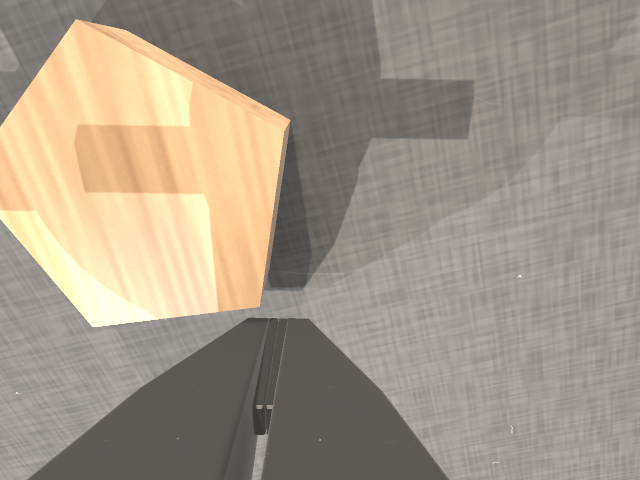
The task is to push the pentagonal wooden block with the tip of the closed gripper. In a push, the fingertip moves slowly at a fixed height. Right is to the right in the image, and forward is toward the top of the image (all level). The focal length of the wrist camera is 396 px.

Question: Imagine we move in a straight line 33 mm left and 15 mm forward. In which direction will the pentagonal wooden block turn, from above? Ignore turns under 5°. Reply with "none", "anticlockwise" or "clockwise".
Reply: clockwise

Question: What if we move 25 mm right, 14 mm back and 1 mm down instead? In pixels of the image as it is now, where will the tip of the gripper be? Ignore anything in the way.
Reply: (364, 367)

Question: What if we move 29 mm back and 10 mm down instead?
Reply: (285, 382)

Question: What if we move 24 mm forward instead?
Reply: (275, 253)
